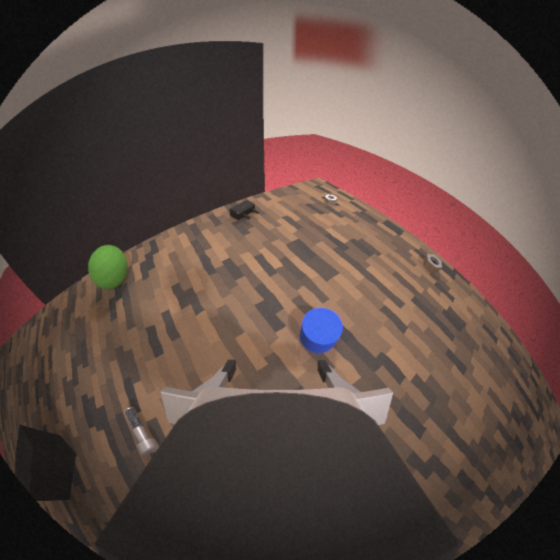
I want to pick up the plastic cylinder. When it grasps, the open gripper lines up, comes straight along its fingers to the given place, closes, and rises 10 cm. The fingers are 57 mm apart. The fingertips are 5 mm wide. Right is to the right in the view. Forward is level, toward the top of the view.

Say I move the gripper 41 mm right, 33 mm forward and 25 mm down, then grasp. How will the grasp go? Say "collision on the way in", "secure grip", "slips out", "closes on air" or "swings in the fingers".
secure grip
